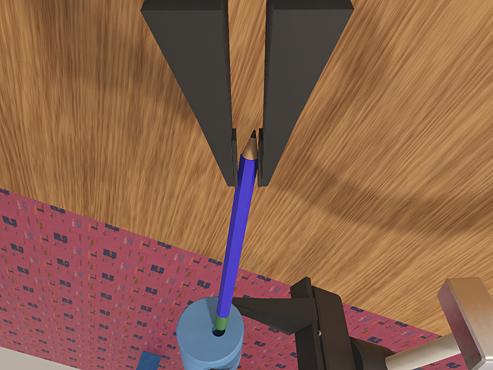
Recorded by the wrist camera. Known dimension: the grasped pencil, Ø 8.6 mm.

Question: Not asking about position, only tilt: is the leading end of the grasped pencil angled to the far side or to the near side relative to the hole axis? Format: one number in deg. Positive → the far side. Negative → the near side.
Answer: -9

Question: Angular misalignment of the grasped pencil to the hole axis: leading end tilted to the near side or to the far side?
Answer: near side

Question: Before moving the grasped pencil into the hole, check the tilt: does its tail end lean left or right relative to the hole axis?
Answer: right

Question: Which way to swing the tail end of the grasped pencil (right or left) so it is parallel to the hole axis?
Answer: left

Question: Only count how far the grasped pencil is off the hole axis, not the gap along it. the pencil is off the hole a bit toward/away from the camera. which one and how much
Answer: away, 1.4 mm

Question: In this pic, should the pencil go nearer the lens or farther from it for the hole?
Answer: Nearer
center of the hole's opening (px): (218, 329)
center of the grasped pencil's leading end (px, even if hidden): (220, 325)
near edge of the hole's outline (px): (218, 336)
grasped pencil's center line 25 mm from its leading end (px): (224, 302)
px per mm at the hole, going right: 1.5
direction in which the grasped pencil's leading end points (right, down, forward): [-0.14, 0.80, 0.58]
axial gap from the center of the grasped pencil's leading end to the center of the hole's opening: 3.5 mm
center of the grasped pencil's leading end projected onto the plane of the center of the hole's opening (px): (220, 327)
